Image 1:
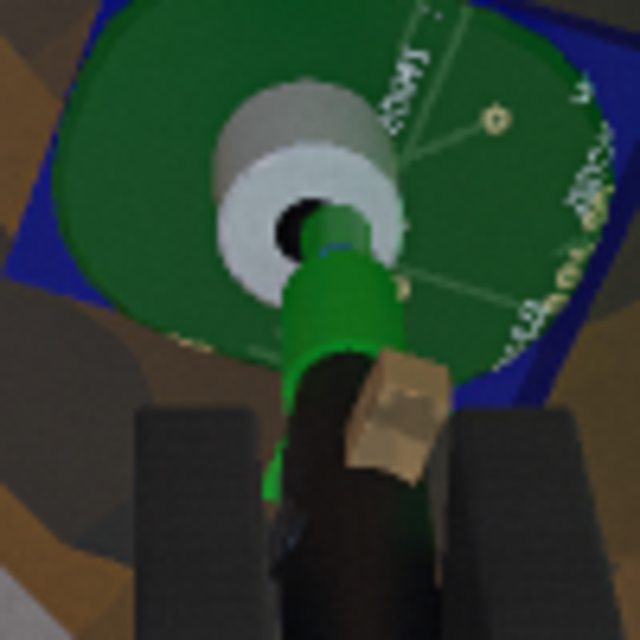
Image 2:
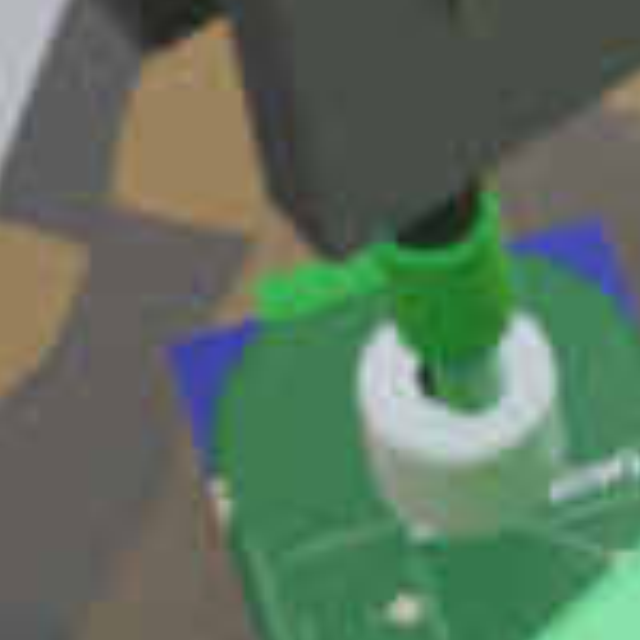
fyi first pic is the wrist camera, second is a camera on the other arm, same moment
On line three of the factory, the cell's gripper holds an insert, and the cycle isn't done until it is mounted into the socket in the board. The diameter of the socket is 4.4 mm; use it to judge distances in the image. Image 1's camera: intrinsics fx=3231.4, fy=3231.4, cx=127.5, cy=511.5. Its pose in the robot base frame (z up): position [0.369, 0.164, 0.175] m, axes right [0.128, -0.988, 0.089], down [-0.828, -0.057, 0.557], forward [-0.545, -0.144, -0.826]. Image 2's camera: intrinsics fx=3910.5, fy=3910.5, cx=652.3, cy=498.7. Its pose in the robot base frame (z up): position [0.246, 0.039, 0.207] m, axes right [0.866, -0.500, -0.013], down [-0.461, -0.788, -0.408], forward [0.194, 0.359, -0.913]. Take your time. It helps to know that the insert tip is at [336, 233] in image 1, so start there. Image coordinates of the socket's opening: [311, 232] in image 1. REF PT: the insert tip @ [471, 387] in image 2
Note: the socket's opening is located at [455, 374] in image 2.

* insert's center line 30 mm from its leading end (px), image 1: [354, 523]
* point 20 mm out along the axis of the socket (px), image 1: [329, 407]
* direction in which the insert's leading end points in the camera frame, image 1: [0.02, -0.56, 0.83]
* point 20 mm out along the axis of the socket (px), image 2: [421, 171]
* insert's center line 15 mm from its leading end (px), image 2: [437, 238]
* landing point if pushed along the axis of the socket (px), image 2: [471, 390]
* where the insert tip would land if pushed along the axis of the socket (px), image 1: [336, 230]
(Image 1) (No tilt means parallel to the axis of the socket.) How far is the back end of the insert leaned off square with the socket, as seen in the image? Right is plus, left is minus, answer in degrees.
-2°
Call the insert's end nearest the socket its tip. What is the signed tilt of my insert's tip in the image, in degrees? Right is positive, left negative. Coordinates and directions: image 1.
2°
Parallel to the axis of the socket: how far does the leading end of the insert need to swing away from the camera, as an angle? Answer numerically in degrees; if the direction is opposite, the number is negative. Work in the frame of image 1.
+1
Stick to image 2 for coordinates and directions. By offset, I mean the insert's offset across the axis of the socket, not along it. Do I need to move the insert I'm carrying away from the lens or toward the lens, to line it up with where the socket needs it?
I need to move it away from the lens.
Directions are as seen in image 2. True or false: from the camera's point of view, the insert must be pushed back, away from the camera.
True
